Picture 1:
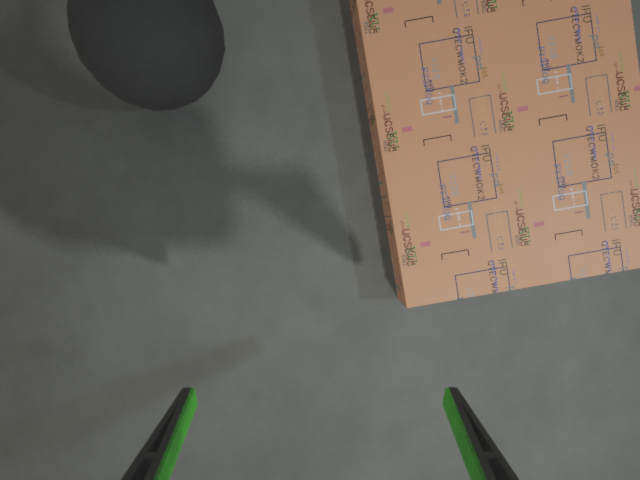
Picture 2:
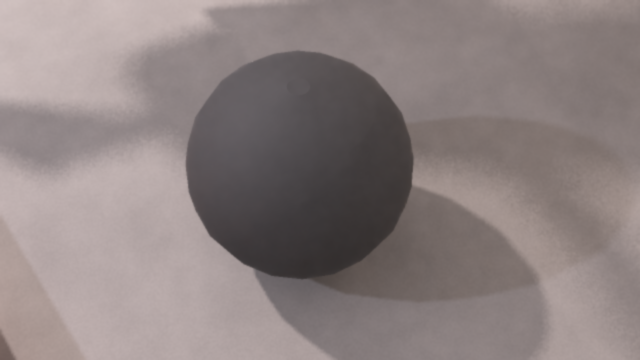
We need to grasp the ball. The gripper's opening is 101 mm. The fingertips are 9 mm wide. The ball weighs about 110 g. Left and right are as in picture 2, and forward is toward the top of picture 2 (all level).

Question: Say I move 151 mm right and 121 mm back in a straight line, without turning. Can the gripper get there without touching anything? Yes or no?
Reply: Yes
